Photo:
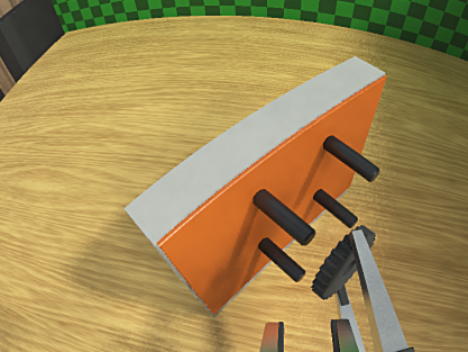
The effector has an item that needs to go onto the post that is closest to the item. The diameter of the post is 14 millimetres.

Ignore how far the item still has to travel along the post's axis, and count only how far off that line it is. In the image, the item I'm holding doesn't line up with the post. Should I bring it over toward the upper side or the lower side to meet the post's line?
lower
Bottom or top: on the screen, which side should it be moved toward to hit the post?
bottom
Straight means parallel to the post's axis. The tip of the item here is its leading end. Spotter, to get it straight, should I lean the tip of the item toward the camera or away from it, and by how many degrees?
Toward the camera, 7°
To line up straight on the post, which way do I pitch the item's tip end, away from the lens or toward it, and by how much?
Toward the lens, 7°
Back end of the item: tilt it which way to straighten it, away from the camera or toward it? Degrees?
Away from the camera, 7°
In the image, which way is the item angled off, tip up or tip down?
Tip down
